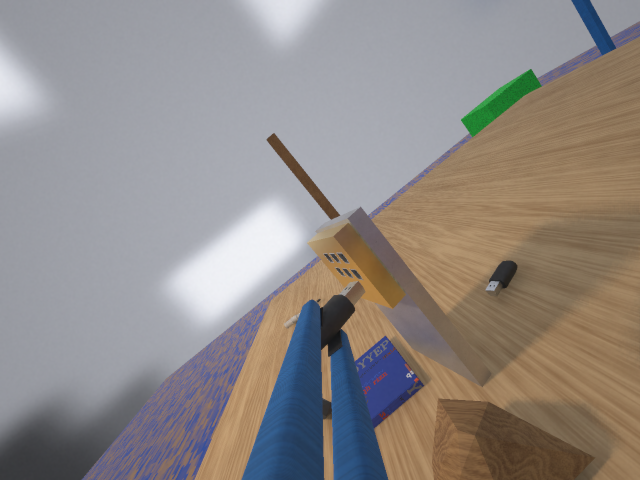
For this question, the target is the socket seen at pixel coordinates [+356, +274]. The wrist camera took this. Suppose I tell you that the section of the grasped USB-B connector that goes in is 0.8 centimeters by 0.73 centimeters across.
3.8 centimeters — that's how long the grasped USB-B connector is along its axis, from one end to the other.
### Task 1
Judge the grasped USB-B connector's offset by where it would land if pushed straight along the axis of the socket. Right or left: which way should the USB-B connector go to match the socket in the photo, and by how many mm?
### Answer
Left, 6 mm

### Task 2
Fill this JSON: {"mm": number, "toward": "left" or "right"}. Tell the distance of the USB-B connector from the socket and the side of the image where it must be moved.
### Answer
{"mm": 6, "toward": "left"}

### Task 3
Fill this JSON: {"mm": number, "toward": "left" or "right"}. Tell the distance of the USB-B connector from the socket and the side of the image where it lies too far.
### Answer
{"mm": 6, "toward": "right"}

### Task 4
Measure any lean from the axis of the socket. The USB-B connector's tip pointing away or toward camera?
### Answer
away

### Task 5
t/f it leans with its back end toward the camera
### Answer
true

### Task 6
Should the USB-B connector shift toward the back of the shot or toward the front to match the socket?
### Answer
Toward the back

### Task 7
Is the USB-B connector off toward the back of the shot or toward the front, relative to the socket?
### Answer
Toward the front

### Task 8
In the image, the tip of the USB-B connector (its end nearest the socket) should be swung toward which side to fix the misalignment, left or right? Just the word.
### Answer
right
